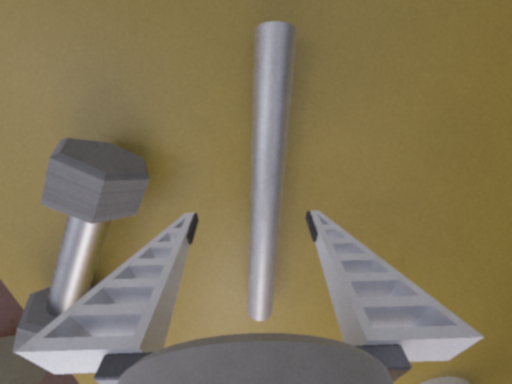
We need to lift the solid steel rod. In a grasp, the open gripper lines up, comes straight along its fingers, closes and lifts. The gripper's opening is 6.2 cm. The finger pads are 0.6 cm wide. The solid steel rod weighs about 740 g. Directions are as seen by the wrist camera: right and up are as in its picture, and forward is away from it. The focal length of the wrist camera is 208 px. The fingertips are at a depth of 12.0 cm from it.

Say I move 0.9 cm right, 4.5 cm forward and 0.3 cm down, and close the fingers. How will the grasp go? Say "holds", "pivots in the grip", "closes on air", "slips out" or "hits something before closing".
holds

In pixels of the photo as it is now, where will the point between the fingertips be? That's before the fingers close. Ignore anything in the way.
[265, 212]

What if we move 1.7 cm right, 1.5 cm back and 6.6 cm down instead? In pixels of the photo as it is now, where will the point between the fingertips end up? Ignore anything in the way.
[284, 348]

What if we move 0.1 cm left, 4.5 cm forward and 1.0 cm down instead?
[251, 221]

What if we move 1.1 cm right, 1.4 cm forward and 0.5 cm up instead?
[269, 204]

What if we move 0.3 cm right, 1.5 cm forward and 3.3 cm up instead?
[256, 161]

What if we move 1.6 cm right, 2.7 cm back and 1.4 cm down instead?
[286, 253]

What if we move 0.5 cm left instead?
[244, 215]

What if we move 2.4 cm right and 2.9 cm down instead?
[293, 264]

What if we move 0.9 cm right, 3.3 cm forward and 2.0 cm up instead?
[265, 183]
